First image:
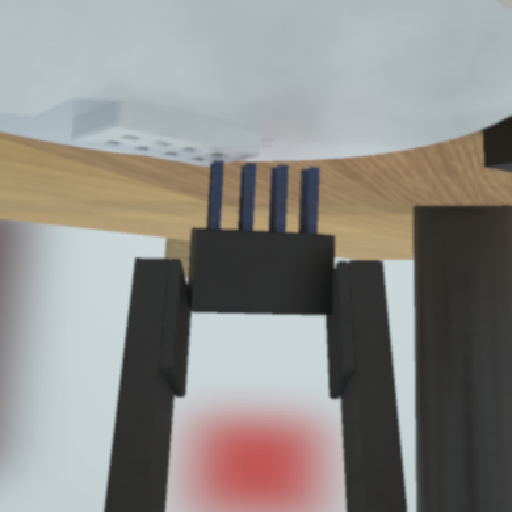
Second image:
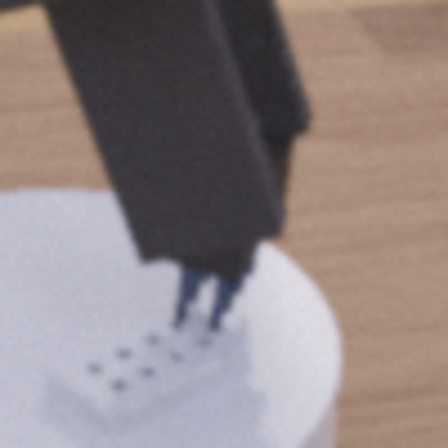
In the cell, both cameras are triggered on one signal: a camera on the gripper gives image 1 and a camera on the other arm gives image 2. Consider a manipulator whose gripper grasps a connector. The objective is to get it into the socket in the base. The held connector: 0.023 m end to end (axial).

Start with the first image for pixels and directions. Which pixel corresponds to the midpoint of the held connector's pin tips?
(264, 165)
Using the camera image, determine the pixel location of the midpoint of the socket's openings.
(167, 149)
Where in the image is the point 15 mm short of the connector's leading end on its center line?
(259, 260)
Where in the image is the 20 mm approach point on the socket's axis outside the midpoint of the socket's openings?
(156, 285)
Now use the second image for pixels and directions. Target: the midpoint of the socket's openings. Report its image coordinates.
(150, 353)
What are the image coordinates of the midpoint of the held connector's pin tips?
(215, 296)
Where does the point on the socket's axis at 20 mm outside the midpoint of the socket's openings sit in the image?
(149, 229)
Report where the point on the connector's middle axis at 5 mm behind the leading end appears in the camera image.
(219, 267)
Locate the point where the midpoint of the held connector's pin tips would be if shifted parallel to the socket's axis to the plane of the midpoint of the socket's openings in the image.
(215, 299)
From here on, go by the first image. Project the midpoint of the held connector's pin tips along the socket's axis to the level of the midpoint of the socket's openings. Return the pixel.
(264, 161)
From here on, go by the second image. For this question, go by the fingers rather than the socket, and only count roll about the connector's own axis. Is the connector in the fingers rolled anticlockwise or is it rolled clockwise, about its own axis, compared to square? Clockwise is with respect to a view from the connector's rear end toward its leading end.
clockwise
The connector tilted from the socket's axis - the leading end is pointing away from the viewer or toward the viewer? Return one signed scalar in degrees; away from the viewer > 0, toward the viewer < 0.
1
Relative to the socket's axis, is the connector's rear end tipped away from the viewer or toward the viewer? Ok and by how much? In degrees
1° toward
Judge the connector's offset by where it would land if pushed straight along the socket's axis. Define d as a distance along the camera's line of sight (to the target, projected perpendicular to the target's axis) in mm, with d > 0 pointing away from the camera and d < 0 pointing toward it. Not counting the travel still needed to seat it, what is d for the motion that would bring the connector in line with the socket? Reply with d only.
-13.4
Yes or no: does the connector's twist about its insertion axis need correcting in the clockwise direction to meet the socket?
Yes
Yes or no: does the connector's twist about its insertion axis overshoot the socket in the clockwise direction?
No
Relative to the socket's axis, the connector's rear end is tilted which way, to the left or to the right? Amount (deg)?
6° right
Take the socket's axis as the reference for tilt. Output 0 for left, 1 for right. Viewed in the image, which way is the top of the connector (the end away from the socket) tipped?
1
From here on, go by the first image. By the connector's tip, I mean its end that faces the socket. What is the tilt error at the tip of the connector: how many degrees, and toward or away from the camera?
6° toward the camera
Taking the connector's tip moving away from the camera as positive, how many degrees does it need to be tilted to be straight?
6°
